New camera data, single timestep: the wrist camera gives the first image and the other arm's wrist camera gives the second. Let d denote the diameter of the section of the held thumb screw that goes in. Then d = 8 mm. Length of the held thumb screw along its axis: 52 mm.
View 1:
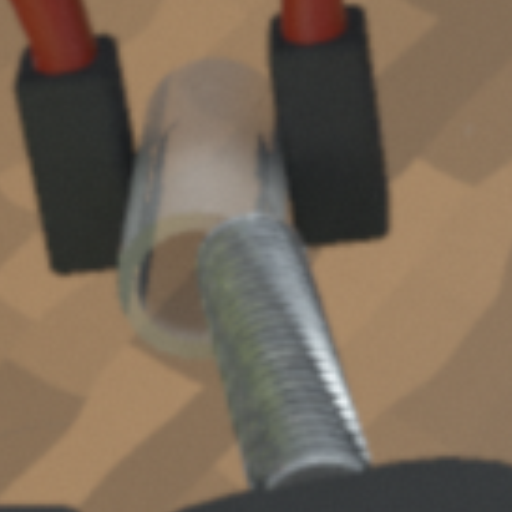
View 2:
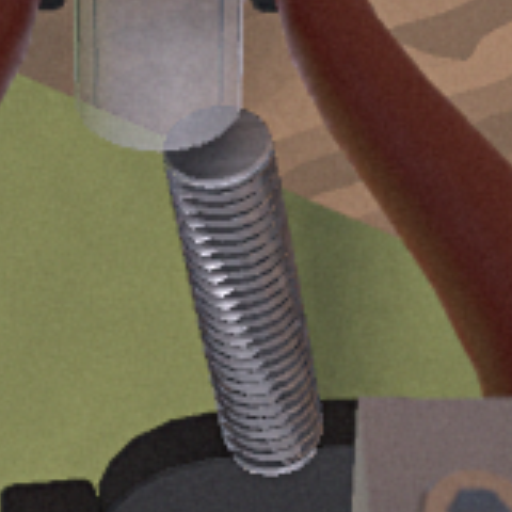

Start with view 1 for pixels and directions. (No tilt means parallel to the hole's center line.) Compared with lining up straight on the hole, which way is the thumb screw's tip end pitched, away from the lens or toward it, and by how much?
Toward the lens, 3°

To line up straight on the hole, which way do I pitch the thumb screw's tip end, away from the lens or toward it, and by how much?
Away from the lens, 3°

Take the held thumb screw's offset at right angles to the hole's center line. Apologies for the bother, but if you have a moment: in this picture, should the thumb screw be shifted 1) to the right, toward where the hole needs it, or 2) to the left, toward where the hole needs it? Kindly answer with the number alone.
2

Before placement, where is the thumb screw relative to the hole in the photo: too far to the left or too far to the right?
It's too far to the right.

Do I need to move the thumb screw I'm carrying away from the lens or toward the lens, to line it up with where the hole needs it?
I need to move it away from the lens.

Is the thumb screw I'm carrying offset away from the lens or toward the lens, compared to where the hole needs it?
It's offset toward the lens.

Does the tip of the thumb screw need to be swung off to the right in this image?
Yes.

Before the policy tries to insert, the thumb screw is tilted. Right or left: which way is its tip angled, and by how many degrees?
Left, 10 degrees

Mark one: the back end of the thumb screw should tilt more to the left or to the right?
left
